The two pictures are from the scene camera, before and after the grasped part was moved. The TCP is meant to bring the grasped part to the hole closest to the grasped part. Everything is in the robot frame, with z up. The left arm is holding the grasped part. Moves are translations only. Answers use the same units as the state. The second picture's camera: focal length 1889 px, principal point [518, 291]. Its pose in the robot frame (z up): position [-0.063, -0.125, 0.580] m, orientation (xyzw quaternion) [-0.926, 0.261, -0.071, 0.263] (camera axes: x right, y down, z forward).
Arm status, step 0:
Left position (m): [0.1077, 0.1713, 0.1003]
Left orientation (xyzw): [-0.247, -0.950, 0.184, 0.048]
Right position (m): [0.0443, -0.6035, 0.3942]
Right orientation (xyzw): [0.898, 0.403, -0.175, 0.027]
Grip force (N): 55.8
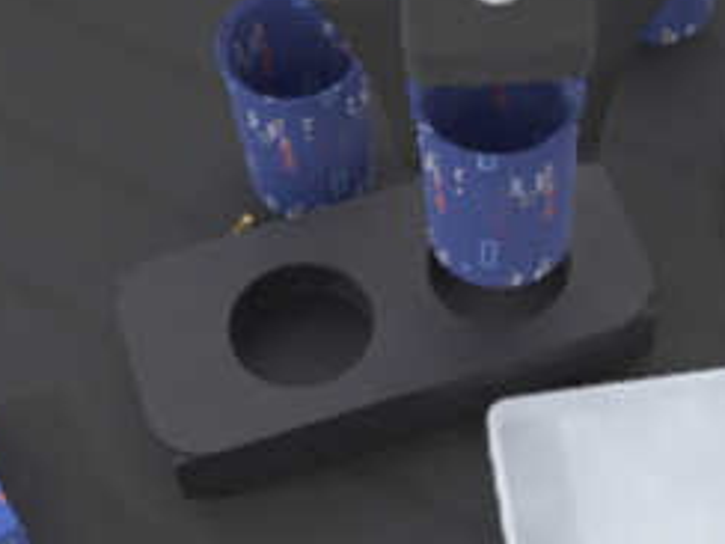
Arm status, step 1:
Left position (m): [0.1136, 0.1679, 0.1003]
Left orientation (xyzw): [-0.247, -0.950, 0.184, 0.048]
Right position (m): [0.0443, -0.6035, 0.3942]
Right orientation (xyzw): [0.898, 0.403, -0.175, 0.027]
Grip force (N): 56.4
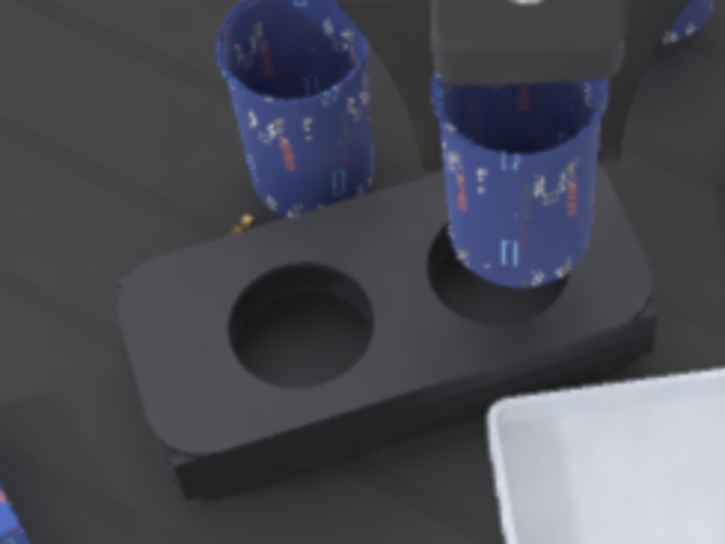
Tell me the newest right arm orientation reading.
[0.898, 0.403, -0.175, 0.027]

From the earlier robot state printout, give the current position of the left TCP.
[0.1136, 0.1679, 0.1003]
